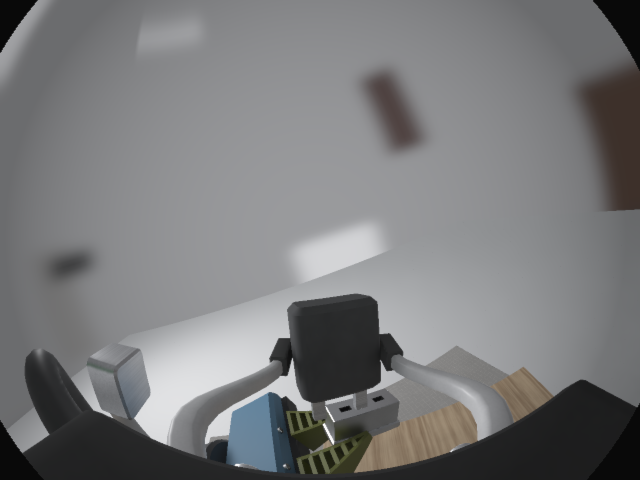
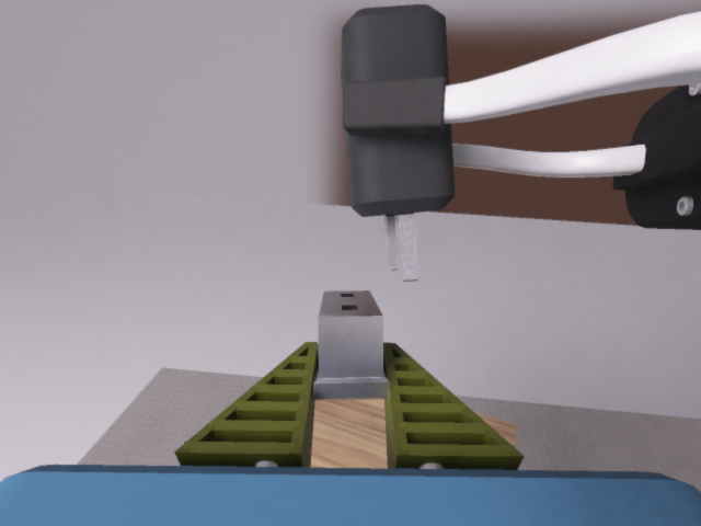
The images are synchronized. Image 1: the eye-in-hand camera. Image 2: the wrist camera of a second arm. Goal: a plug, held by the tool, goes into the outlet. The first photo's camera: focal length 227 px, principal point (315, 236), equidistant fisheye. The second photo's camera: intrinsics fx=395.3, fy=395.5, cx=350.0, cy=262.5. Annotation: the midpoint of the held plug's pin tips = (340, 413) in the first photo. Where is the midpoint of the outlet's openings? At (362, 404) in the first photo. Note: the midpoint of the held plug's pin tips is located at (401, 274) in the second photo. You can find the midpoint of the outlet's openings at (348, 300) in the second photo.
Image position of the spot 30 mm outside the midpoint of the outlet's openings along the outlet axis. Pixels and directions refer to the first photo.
(362, 364)
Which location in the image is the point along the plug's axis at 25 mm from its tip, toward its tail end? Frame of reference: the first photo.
(337, 373)
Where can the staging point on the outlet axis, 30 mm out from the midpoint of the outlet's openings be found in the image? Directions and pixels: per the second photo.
(347, 208)
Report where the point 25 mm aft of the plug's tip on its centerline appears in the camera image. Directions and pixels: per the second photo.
(395, 183)
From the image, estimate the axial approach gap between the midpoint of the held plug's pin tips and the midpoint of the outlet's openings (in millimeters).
11
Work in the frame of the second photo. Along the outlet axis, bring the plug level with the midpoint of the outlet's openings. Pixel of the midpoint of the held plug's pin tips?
(401, 312)
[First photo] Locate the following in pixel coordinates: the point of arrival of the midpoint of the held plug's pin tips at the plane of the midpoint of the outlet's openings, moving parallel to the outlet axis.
(340, 426)
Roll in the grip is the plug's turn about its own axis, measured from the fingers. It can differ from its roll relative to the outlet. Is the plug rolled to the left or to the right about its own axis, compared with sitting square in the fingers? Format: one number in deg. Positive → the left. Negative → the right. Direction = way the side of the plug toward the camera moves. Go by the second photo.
-17
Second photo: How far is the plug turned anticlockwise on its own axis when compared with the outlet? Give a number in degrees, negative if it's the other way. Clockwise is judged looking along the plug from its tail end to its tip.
0
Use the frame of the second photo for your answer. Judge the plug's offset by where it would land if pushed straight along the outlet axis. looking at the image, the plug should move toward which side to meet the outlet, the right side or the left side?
the left side
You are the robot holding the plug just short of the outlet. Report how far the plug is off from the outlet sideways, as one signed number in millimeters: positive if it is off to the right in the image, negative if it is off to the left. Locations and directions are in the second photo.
+16 mm
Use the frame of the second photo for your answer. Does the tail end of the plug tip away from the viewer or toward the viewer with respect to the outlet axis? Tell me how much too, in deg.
1° toward
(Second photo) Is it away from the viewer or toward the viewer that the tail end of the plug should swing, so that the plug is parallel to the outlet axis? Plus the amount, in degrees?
1° away
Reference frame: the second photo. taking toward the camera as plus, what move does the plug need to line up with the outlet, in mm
-18 mm
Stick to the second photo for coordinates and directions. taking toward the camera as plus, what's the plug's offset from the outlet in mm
+18 mm
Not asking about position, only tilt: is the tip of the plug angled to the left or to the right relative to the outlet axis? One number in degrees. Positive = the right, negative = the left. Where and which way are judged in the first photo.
2
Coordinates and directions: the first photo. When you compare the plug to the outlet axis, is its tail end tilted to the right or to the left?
left
